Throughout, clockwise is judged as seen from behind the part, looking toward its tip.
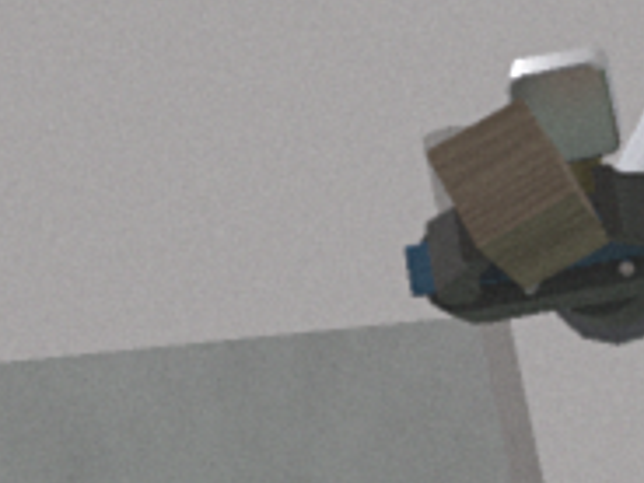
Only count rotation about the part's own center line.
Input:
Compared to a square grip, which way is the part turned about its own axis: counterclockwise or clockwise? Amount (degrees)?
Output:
clockwise, 20°
